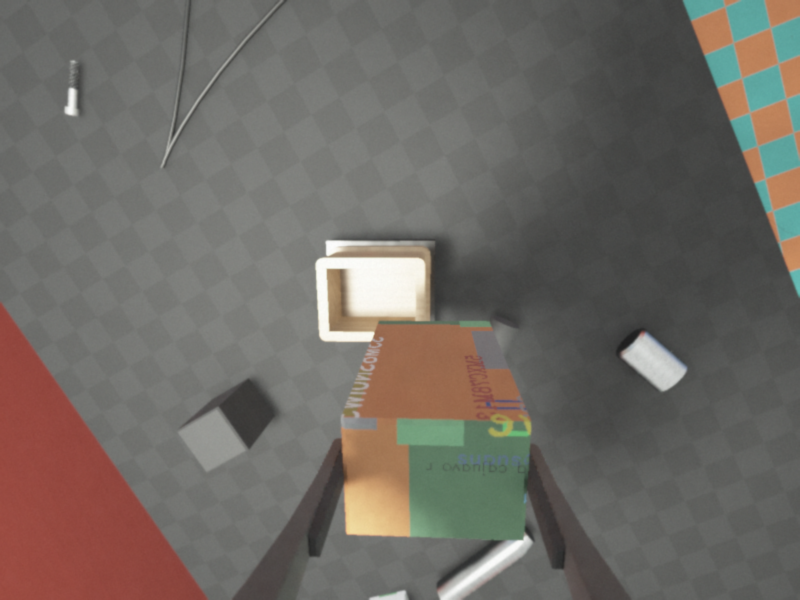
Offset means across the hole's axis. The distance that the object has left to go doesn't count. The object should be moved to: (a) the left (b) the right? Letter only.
a
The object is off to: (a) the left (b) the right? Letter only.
b
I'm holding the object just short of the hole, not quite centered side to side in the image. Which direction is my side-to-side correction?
Leftward.
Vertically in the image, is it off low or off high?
Low
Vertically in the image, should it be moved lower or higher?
Higher
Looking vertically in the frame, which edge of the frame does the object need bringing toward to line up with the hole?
The top edge
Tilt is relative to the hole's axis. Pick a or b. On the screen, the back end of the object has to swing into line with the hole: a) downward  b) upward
b
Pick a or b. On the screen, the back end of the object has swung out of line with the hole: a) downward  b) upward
a
